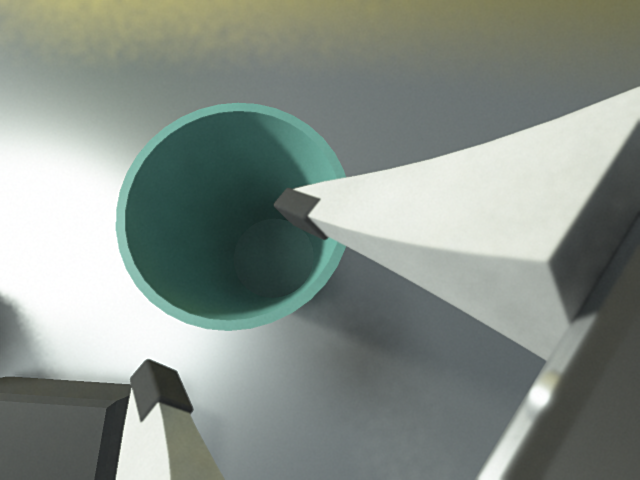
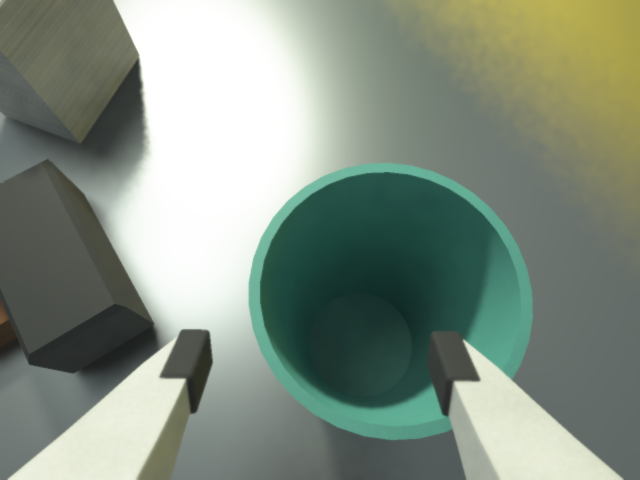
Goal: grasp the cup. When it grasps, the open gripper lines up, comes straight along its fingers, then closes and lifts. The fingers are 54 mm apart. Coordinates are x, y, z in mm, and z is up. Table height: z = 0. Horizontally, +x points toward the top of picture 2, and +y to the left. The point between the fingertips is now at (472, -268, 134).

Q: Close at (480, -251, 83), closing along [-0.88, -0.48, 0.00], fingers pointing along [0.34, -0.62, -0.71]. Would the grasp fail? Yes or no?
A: Yes
